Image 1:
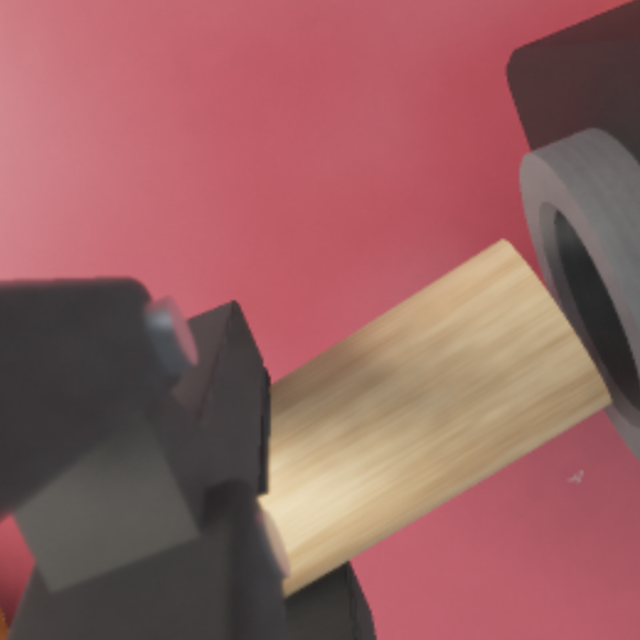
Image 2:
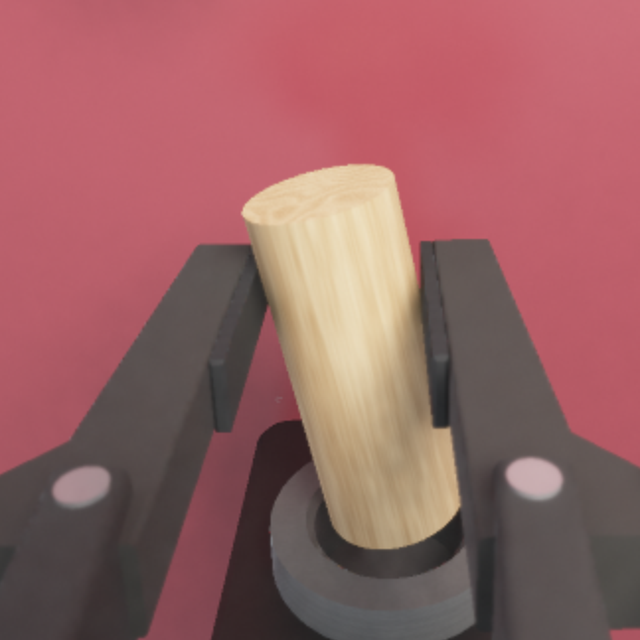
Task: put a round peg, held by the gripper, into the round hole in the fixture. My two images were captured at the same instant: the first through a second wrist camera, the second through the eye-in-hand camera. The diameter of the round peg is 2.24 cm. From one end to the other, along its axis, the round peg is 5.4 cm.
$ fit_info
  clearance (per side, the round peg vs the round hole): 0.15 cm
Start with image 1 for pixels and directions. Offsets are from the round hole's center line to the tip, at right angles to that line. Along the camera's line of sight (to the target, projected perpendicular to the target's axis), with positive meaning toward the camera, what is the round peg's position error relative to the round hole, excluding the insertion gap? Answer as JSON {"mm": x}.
{"mm": 1.4}

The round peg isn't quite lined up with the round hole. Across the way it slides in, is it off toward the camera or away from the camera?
toward

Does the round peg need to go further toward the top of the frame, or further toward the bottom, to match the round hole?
Further toward the bottom

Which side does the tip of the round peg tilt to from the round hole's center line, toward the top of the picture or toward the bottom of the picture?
up

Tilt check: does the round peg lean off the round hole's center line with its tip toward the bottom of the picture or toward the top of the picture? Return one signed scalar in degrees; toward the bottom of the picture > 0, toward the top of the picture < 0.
-10

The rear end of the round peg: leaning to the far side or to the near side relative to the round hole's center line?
far side

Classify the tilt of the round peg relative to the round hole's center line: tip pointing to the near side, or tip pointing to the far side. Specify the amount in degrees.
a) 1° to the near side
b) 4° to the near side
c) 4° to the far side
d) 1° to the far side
b
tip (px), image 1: [554, 320]
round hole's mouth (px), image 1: [588, 313]
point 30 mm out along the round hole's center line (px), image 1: [348, 407]
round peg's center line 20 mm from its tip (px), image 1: [407, 411]
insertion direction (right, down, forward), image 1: [0.93, -0.37, -0.08]
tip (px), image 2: [396, 497]
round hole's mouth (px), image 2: [389, 513]
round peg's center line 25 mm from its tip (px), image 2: [362, 366]
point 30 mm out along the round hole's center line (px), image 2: [386, 355]
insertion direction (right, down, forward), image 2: [0.02, 0.95, 0.31]
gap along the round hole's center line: 4.1 mm
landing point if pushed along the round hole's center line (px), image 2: [396, 517]
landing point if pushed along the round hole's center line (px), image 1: [588, 307]
